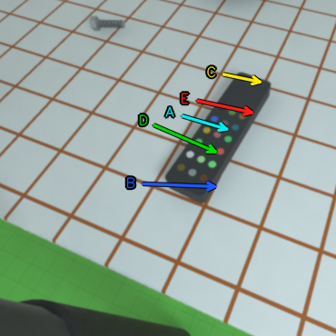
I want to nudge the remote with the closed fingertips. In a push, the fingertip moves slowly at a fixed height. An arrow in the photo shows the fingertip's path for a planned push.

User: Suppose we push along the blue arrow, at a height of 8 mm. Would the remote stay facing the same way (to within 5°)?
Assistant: No.
